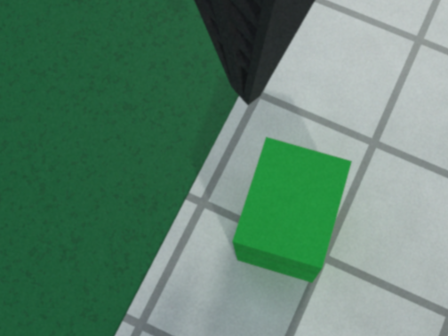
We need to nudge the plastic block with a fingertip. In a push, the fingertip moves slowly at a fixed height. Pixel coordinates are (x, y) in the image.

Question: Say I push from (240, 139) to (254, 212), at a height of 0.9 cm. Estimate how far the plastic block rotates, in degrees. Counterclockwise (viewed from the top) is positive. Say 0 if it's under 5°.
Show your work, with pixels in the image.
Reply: In the image, it goes mostly down.
The center of mass is at (290, 214). Projected to the push's height, it's at (289, 220).
The push's line passes left of the center of mass.
Pushing down, left of the center of mass, turns it counterclockwise.
Answer: 16
